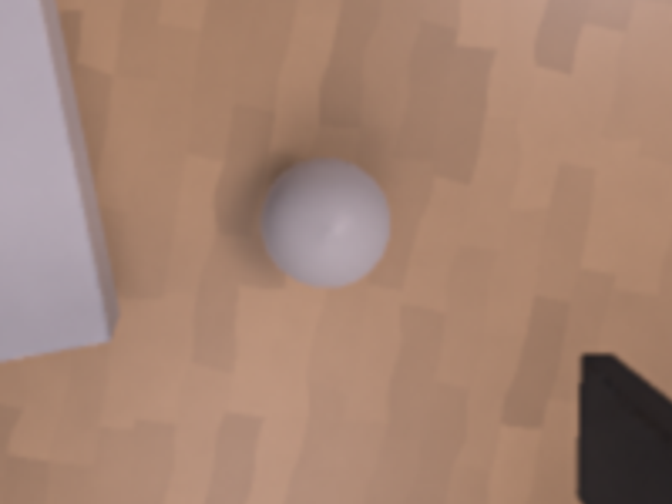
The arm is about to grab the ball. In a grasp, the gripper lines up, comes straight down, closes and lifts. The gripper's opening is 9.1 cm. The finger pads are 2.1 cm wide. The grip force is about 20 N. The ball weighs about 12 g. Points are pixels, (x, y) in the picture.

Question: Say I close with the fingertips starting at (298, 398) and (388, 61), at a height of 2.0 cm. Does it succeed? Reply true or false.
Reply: true
